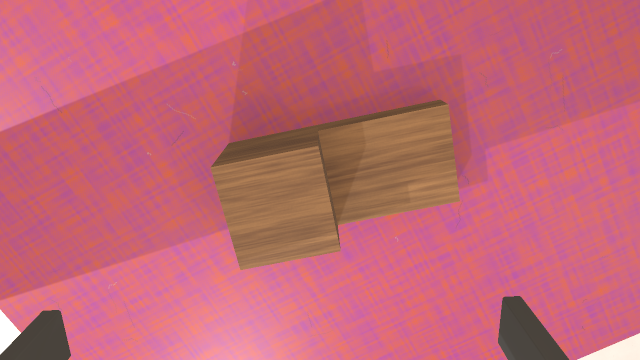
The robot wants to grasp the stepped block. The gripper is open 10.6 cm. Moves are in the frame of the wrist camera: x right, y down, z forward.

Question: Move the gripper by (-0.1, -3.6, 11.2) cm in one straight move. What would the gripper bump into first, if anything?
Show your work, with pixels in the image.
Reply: Path of the gripper's tip: (283, 327) to (299, 179)
Height above the table: 12.6 cm to 0.9 cm
After 11.3 cm, a finger hits the stepped block at (411, 192).
Answer: The stepped block

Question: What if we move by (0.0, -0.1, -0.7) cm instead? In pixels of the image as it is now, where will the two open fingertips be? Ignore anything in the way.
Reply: (48, 339) and (512, 325)

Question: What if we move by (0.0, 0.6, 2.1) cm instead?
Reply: (106, 328) and (471, 317)

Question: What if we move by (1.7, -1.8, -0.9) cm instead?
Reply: (120, 266) and (589, 252)

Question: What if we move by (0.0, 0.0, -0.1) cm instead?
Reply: (62, 335) and (502, 322)
